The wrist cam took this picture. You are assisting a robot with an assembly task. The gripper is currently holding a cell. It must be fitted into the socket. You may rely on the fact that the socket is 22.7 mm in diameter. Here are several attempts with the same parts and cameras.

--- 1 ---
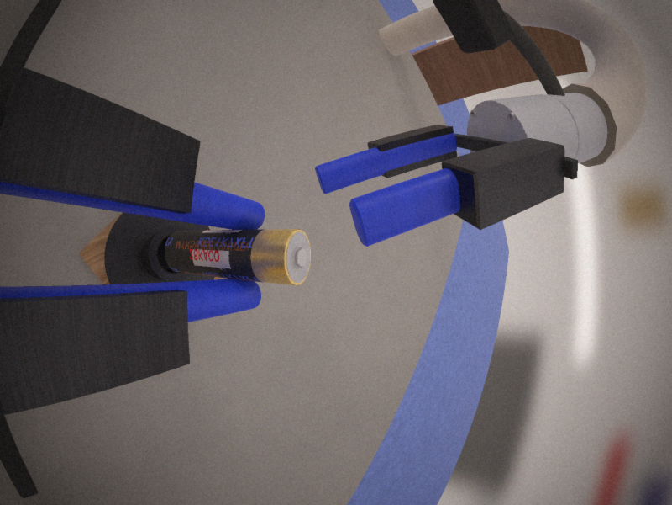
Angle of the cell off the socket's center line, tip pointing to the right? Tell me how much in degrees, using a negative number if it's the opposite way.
-24
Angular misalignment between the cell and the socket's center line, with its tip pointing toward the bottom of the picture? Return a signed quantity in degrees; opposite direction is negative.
-3
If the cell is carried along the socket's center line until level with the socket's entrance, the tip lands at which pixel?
(170, 253)
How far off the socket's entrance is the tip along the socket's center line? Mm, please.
Hard to tell from nearly end-on: about 22 to 41 mm. A look from the side would help.

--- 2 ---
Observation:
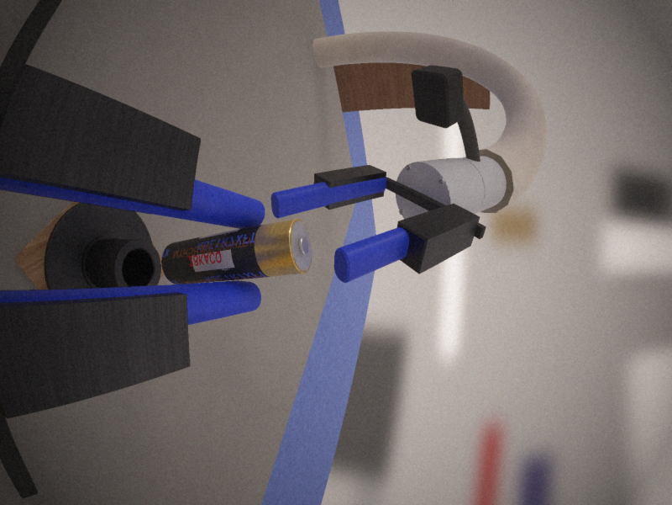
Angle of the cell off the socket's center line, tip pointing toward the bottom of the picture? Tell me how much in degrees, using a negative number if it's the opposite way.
+9
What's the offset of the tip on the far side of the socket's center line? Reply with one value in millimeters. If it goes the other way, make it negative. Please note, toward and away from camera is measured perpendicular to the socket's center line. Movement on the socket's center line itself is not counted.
+2.9
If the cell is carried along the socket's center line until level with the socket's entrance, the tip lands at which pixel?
(144, 260)
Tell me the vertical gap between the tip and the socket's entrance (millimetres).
30.7

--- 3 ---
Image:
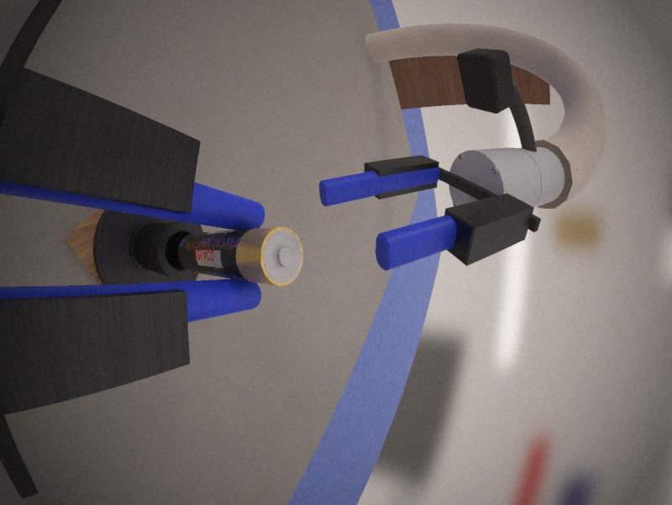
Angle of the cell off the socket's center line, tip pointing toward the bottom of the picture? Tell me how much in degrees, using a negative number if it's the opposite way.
+2
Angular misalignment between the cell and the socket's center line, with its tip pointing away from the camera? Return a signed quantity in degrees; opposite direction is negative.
+6
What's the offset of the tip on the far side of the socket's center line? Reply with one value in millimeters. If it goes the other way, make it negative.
-1.8
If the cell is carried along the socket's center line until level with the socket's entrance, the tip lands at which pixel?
(180, 250)
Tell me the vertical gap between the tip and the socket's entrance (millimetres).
17.6

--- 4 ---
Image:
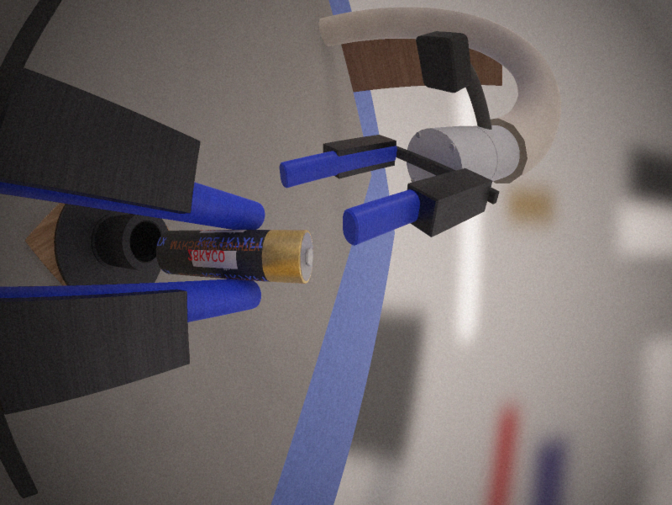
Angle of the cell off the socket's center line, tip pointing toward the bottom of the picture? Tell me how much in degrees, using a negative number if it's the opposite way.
+1
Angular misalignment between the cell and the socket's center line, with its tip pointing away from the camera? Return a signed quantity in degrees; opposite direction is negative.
-11
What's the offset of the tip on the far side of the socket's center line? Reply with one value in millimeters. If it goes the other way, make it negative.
-3.7
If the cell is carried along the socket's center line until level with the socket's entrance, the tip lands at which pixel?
(141, 250)
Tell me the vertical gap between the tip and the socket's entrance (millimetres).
29.2
